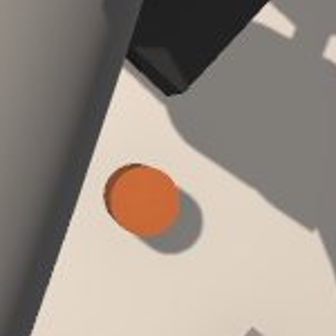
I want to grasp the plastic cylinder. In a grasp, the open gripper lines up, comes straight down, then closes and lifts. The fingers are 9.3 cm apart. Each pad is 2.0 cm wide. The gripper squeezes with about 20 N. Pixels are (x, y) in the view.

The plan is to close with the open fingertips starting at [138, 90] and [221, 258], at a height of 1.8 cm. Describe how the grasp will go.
A finger catches its edge, and pushes it aside.
